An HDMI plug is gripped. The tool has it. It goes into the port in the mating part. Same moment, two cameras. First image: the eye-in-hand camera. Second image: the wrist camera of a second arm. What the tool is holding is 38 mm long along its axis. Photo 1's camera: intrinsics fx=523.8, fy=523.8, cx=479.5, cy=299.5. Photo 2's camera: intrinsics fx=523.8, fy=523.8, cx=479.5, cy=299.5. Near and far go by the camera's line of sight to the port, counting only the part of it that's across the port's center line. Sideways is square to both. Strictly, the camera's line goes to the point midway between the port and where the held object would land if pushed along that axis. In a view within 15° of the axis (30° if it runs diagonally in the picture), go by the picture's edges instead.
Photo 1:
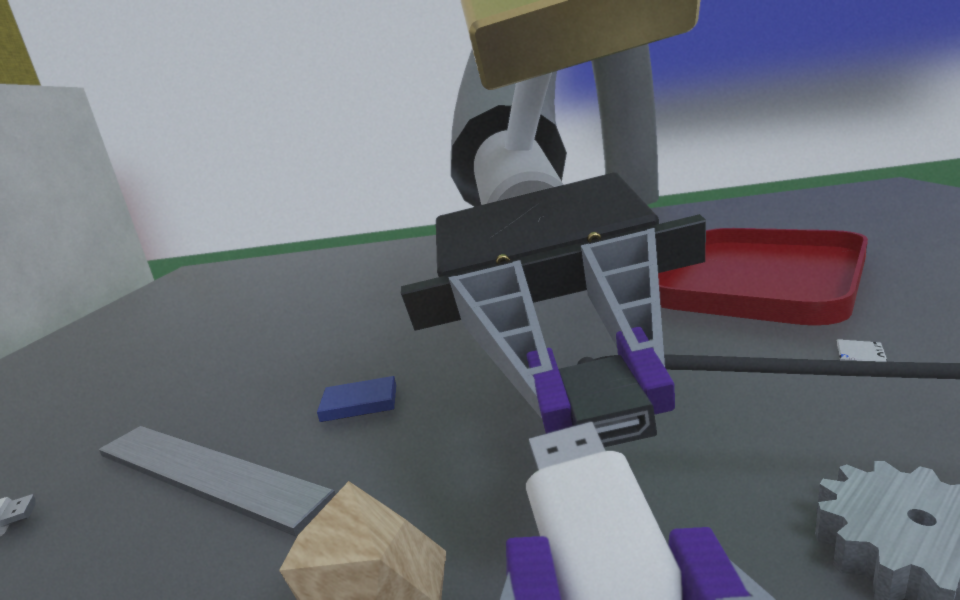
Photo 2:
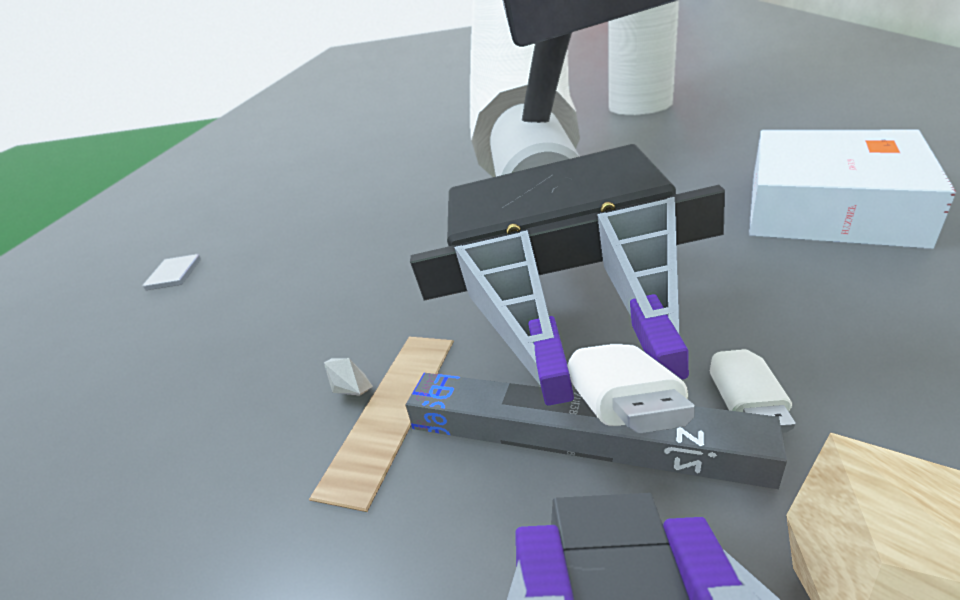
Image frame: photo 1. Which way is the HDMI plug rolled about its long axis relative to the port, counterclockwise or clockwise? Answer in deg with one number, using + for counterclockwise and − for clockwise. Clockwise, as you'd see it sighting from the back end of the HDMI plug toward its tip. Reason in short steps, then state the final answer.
Across its tip, its midline runs from x=529, y=443 to x=591, y=427
Matched to the port, that would run from x=529, y=444 to x=591, y=426
So it's rolled about 2° clockwise
Final answer: -2
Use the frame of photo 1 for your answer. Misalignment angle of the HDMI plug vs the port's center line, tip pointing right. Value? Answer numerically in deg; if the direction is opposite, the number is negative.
-2
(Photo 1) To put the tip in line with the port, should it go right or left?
Right
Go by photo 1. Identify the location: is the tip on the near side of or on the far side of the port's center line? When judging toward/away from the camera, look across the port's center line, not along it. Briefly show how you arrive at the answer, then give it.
Photo 1: tip at x=560, y=435, port at x=617, y=428
Photo 2: tip at x=661, y=420, port at x=600, y=510
Let g be the gap along the axis, d the offset away from photo 1's camera, and s the offset to the right in photo 1
s ≈ -12.5 mm
In photo 1 it looks -3.3 mm out along the axis: 0.61 g + 0.79 d + 0.06 s = -3.3
In photo 2 it looks 13.9 mm out along the axis: 0.84 g - 0.5 d + 0.21 s = 13.9
Solving: g = 12.2 mm, d = -12.6 mm
Final answer: Near side
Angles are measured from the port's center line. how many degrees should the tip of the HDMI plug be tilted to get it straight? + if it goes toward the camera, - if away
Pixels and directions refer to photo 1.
-21°
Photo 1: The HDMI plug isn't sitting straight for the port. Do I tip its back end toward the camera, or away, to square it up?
Toward
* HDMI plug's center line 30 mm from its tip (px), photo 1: x=616, y=578
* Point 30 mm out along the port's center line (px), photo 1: x=661, y=519
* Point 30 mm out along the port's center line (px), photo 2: x=571, y=399
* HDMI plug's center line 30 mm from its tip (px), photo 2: x=609, y=369
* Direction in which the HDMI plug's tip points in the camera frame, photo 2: [0.11, 0.22, -0.97]
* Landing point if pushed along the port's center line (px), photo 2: x=683, y=470
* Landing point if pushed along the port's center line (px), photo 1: x=551, y=405
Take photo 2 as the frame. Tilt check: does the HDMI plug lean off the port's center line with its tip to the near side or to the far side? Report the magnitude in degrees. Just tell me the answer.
Near side, 18°
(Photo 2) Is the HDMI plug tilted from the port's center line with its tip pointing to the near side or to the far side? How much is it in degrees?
Near side, 18°
